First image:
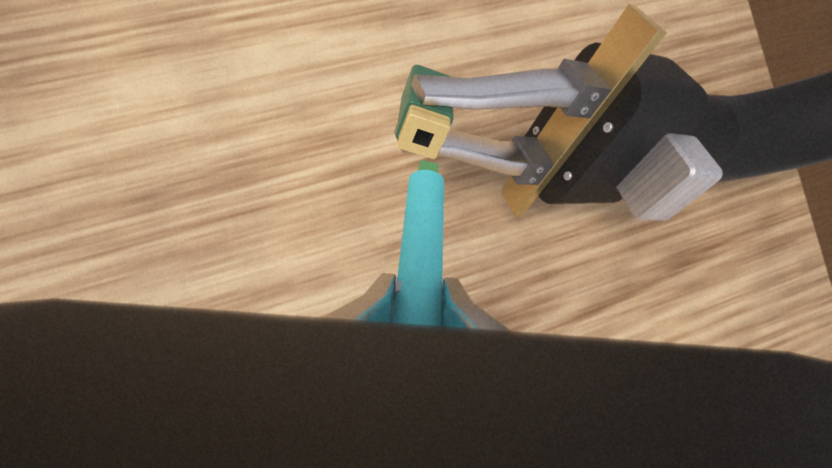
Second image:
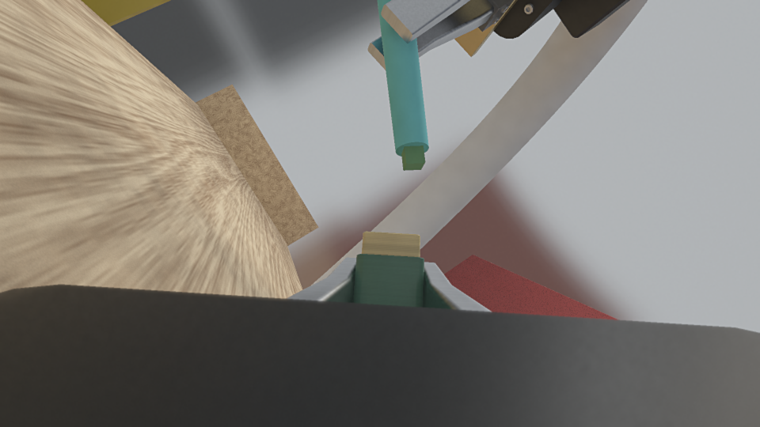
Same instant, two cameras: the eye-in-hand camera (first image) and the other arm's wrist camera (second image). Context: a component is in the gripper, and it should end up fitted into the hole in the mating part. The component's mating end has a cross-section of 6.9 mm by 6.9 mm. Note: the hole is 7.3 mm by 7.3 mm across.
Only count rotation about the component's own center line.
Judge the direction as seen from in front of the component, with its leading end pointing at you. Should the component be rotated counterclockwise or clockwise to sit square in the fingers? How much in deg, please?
Clockwise, 10.3 deg

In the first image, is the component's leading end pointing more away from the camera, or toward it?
Away
